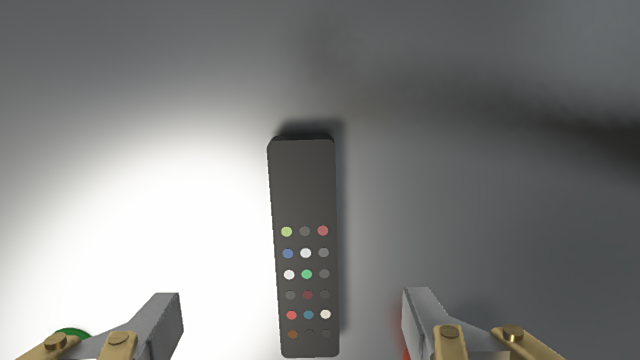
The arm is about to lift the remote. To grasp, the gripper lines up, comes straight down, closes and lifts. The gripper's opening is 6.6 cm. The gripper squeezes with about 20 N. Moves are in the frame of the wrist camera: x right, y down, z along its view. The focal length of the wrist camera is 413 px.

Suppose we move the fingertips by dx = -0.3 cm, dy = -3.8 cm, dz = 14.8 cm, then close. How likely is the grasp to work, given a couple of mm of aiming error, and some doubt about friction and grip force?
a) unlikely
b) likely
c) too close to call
b

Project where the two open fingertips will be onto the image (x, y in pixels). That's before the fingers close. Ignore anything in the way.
(253, 182) and (353, 180)

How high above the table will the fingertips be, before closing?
0.9 cm

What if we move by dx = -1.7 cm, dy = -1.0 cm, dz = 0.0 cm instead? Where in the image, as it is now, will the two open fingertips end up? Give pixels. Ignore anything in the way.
(126, 278) and (345, 274)

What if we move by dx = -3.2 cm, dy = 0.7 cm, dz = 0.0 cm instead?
(75, 335) and (295, 331)
